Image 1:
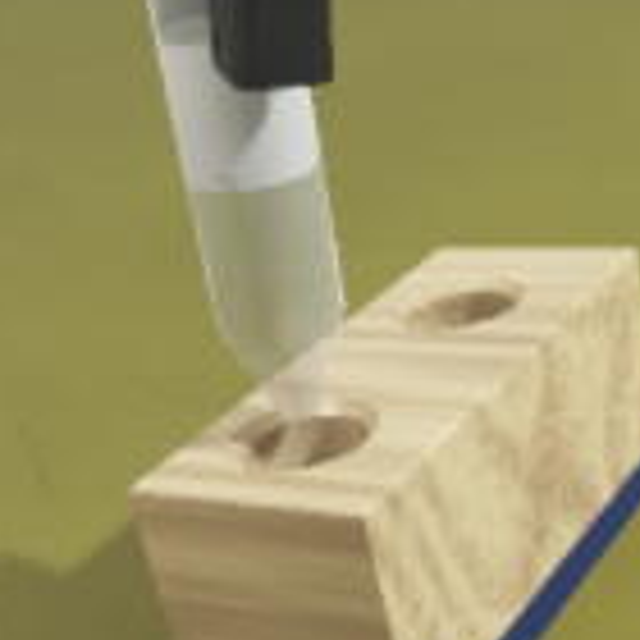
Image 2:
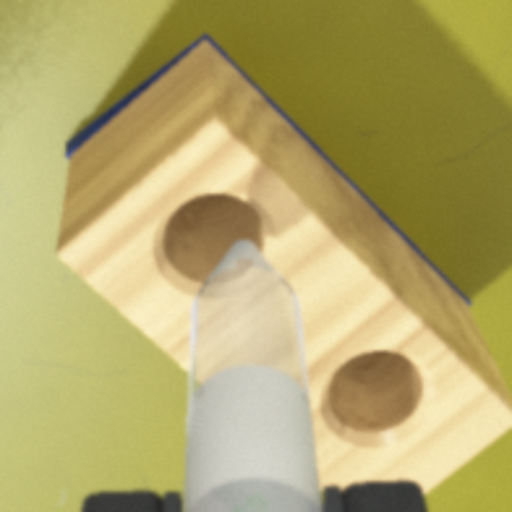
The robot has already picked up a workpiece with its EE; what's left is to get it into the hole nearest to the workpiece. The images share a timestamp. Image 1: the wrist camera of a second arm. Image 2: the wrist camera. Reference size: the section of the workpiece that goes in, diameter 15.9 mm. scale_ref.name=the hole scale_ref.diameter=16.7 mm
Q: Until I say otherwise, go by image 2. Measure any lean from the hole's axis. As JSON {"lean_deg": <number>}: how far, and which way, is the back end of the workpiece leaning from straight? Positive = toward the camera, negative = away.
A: {"lean_deg": -1.9}
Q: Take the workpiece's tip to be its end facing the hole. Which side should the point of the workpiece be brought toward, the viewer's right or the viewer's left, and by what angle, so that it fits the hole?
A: The viewer's left, 4.3°
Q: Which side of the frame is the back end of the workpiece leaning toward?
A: Left
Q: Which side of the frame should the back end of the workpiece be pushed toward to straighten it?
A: Right
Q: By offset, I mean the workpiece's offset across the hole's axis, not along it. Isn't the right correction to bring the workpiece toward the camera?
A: Yes
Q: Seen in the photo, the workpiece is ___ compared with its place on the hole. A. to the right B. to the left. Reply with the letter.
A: A
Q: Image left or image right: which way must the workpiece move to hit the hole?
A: Image left
